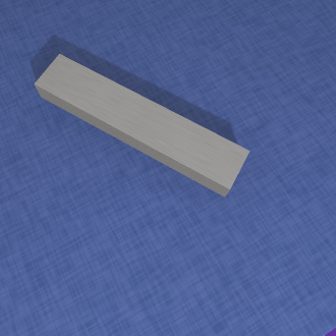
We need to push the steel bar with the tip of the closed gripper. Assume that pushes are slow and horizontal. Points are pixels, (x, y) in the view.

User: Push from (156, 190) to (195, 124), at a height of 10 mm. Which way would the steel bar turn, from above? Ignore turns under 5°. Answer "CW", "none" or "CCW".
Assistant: CCW
